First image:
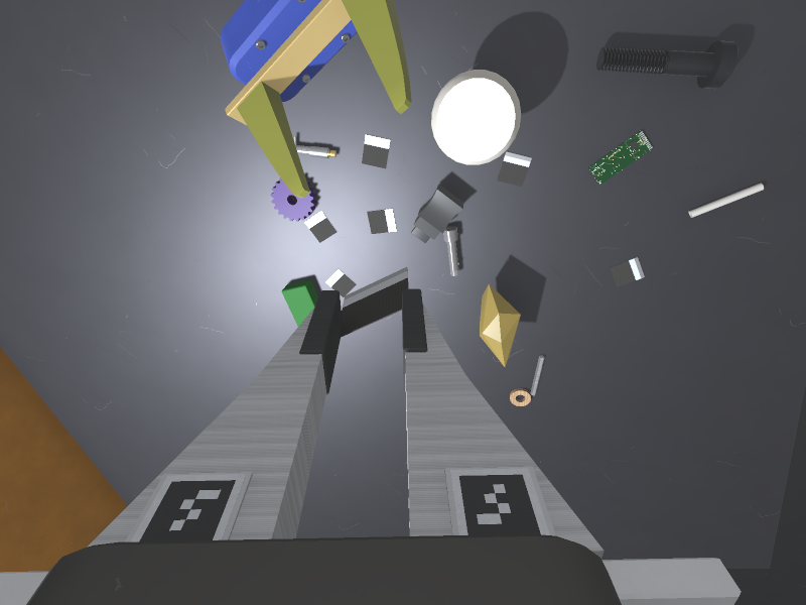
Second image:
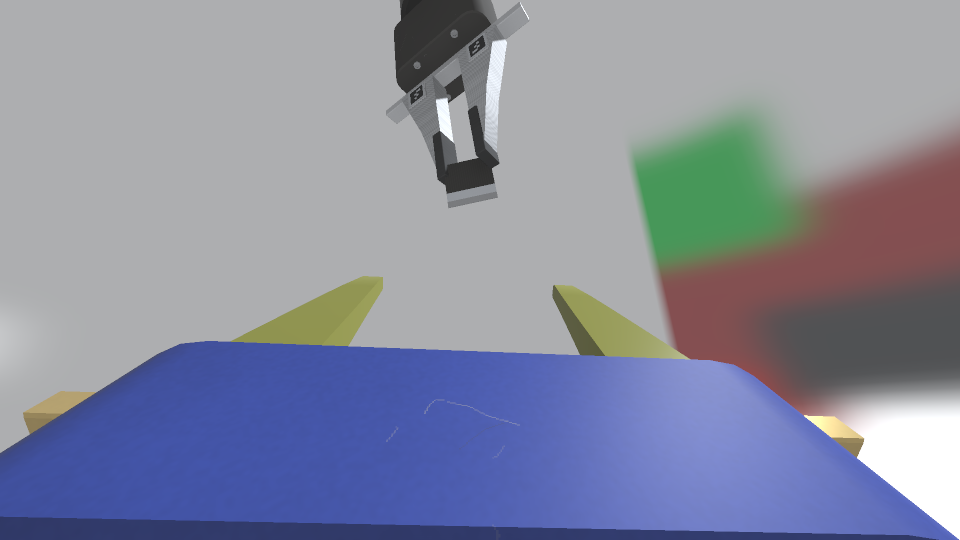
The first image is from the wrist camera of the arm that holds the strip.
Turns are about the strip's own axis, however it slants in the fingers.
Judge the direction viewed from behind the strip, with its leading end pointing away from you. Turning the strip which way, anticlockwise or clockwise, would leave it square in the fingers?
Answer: clockwise
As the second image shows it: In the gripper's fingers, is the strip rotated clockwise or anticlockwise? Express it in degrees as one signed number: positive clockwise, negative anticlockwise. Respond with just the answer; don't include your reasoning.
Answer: 26
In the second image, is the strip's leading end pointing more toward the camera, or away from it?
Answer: toward
